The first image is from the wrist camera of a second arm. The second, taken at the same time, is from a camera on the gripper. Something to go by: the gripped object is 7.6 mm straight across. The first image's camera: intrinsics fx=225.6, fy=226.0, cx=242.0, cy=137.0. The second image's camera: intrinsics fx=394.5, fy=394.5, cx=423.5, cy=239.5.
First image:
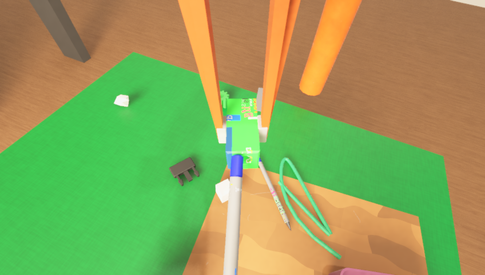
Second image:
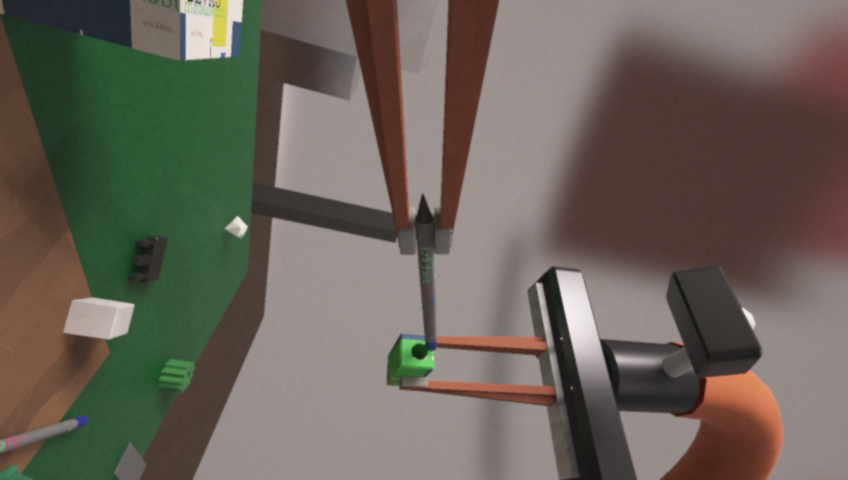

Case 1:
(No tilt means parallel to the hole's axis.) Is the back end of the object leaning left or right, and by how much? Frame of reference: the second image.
Left, 17°

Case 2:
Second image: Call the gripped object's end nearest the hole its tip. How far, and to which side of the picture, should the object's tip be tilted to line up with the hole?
17° to the left

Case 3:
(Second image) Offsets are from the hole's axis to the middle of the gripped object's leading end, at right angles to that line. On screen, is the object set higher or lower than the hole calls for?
higher

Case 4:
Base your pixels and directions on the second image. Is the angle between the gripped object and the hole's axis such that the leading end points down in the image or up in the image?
Down

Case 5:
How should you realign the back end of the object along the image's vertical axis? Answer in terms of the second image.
Tilt it down

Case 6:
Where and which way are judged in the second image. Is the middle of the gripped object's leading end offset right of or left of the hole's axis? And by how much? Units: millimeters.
Right, 7.5 mm

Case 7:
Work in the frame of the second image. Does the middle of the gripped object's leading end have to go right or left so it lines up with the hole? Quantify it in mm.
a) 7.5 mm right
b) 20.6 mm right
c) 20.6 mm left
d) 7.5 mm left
d
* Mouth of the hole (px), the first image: [243, 160]
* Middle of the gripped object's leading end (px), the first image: [237, 155]
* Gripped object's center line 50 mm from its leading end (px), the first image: [232, 244]
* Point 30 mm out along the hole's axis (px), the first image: [244, 205]
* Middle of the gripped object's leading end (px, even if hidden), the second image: [431, 346]
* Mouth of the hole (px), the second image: [419, 351]
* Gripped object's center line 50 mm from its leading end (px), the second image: [429, 308]
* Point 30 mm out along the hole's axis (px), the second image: [432, 334]
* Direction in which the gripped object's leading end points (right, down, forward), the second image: [0.04, 0.61, 0.79]
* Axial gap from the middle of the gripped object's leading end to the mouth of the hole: 0.9 mm
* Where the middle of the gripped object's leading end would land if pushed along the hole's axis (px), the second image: [430, 346]
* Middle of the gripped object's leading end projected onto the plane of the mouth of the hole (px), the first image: [237, 154]
